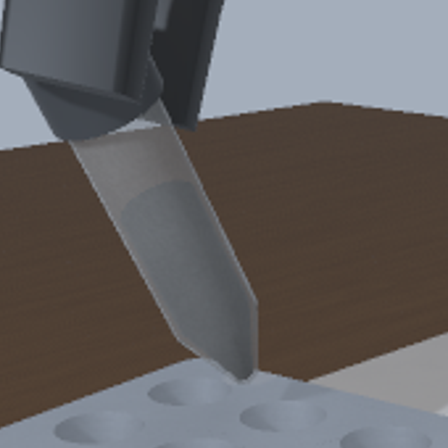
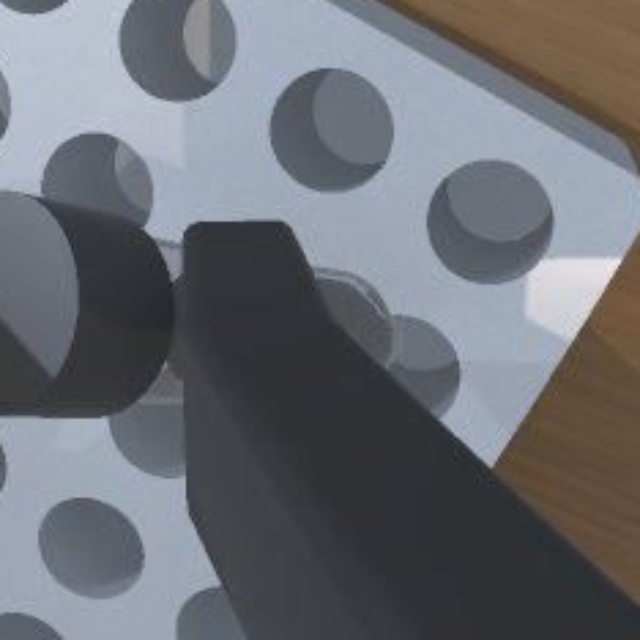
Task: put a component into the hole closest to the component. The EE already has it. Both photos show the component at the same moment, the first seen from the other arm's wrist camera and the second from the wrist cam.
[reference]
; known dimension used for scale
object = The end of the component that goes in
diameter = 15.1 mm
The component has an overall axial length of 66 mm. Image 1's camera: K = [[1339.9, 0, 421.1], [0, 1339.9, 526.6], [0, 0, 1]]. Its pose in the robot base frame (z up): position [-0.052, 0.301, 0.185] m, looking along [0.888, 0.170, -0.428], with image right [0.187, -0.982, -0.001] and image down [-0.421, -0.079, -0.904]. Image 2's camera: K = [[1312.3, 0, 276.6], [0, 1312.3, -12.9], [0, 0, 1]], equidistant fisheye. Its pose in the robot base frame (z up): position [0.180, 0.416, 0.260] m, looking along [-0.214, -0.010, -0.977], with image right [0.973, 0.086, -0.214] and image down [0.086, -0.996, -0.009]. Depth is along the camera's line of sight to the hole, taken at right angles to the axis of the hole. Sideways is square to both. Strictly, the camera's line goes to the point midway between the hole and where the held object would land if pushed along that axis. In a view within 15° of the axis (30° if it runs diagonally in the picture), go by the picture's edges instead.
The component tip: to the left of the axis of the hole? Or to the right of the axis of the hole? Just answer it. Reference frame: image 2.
left
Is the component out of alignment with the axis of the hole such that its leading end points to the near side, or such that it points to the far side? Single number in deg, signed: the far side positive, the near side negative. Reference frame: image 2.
6
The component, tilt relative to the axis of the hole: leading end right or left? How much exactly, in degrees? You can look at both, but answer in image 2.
26 deg right
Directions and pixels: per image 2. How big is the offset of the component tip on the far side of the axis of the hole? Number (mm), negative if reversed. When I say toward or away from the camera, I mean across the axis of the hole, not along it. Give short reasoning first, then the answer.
Image 2: leading end at (389, 341), hole at (398, 374)
Image 1: leading end at (246, 377), hole at (283, 415)
Let g be the gap along the axis, d the offset away from image 2's camera, and s the offset to the right in image 2
s ≈ -2.8 mm
In image 2 it looks -3.2 mm out along the axis: 0.3 g + 0.95 d + 0.03 s = -3.2
In image 1 it looks 7.0 mm out along the axis: 0.94 g - 0.21 d + 0.28 s = 7.0
Solving: g = 7.1 mm, d = -5.5 mm
So: -5.5
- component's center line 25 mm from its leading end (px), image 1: (188, 264)
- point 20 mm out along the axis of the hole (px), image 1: (278, 307)
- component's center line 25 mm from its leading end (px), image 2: (276, 332)
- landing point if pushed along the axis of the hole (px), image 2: (397, 327)
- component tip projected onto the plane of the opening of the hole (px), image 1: (248, 415)
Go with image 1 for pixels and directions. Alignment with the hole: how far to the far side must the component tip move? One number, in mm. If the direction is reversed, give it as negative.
-1.1
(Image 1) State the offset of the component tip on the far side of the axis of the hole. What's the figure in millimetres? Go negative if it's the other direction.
1.1
